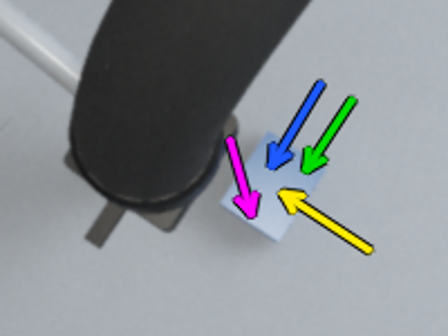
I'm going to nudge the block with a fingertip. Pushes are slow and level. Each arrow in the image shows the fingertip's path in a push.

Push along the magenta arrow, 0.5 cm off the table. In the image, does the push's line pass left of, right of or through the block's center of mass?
Left of it

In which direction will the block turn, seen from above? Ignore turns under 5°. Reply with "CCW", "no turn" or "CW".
CCW
